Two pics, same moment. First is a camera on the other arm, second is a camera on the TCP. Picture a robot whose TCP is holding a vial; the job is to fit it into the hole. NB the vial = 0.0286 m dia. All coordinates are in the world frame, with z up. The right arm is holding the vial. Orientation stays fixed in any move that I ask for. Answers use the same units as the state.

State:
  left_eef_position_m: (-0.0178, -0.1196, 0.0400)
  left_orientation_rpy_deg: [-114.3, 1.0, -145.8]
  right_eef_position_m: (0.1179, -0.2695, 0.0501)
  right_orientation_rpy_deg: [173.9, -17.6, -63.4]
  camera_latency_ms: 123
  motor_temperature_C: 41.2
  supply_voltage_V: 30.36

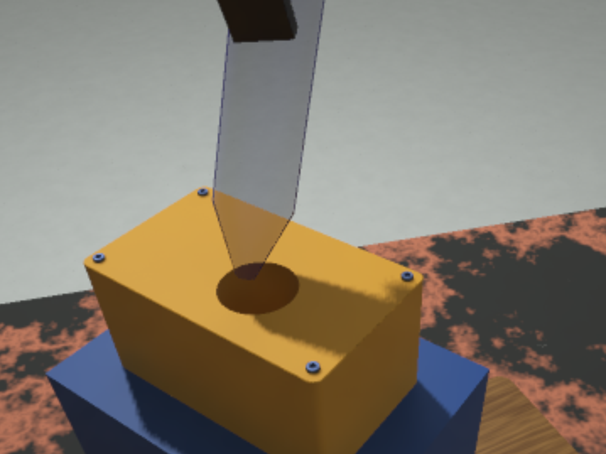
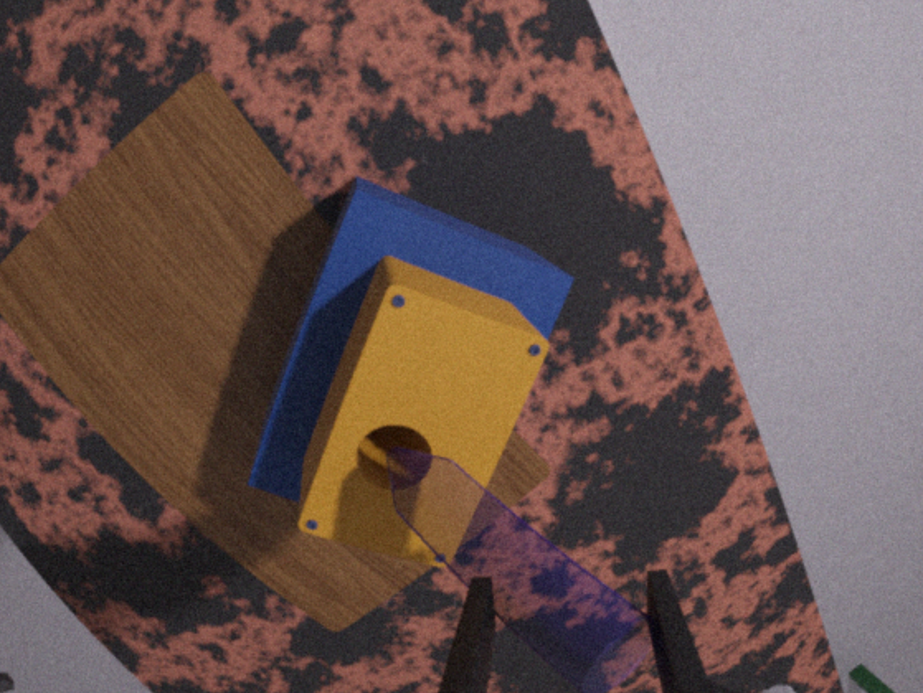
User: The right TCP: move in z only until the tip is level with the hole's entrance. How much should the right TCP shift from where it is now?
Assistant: (0.0000, 0.0000, -0.0046)

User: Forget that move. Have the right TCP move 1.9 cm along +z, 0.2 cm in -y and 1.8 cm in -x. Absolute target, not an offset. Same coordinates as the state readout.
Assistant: (0.0999, -0.2715, 0.0691)
